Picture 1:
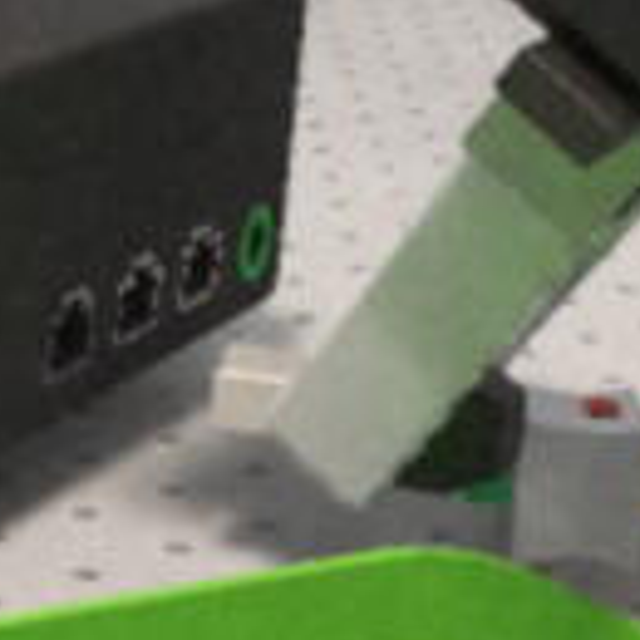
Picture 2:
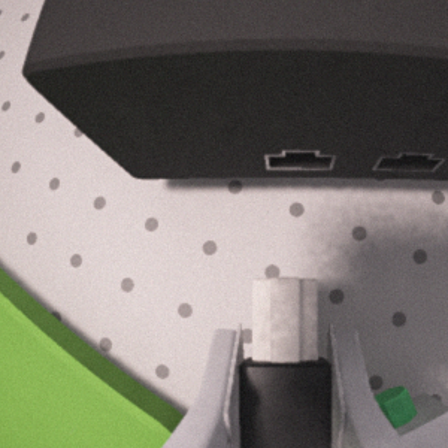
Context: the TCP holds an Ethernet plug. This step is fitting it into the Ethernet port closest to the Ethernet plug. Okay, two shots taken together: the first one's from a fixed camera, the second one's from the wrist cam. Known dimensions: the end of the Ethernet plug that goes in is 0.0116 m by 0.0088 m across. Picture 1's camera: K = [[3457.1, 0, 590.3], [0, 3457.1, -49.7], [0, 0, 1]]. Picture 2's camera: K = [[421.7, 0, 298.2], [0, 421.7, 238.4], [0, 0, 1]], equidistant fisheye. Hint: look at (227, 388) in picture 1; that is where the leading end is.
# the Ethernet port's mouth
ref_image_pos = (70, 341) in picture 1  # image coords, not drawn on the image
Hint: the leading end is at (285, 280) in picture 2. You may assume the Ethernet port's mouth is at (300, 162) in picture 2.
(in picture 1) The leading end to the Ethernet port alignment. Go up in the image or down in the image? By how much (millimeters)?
up, 2.1 mm
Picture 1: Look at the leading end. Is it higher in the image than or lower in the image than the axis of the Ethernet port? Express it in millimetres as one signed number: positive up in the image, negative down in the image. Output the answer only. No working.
-2.1
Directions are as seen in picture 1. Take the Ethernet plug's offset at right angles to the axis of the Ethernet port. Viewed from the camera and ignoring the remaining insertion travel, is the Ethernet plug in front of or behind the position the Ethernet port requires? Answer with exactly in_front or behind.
in_front
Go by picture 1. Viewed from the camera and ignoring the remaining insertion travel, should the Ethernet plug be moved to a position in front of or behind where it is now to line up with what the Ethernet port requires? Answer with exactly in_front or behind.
behind
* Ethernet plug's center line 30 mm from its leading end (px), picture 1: (455, 424)
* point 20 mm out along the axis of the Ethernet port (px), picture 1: (216, 369)
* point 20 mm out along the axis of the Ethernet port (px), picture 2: (300, 264)
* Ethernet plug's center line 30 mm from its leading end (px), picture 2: (285, 437)
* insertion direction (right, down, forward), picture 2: [0.00, -0.99, 0.16]
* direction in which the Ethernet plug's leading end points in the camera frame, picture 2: [-0.01, -0.98, 0.19]
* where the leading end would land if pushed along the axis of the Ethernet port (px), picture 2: (285, 164)
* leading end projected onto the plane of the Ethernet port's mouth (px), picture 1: (60, 356)
